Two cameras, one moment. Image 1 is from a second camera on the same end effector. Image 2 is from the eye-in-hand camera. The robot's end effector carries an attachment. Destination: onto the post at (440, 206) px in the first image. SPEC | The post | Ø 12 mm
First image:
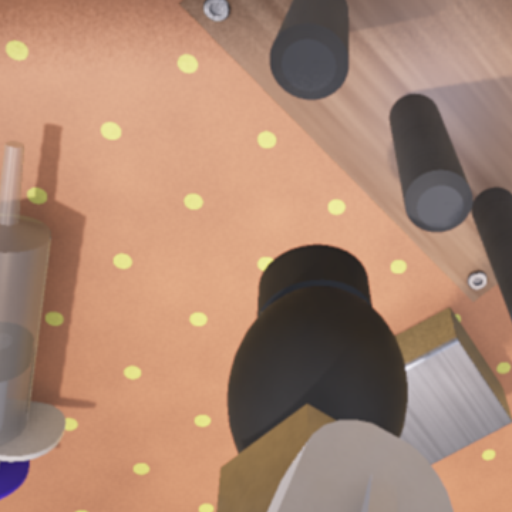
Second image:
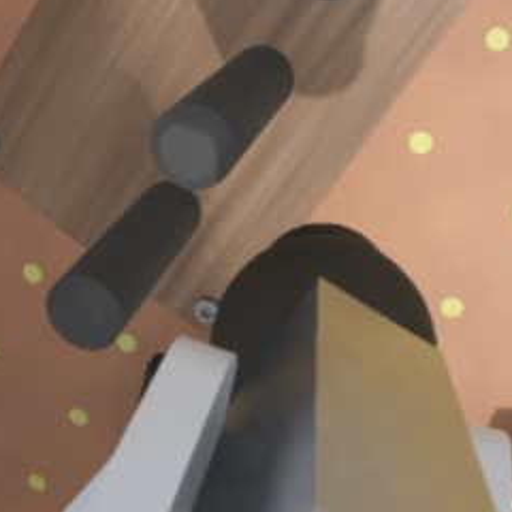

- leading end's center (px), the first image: [314, 285]
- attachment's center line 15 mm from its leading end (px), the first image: [317, 350]
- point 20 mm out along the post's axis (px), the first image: [457, 266]
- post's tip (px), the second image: [188, 151]
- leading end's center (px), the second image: [323, 288]
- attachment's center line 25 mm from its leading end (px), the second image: [323, 357]
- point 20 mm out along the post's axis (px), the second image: [142, 197]
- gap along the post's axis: 2.3 mm
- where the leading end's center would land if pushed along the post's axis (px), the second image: [326, 281]
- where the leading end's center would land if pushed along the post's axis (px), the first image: [315, 278]

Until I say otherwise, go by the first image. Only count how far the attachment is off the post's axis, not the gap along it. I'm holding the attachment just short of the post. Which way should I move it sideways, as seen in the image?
Right.

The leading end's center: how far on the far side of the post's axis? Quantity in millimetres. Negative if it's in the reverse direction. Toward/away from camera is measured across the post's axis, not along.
11.7

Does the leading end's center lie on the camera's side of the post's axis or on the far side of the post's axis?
far side

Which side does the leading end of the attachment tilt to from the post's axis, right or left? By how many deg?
3° left

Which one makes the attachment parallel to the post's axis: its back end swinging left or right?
left

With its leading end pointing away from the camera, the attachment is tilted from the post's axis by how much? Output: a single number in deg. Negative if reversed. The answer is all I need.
-9

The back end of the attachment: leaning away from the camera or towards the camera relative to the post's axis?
away
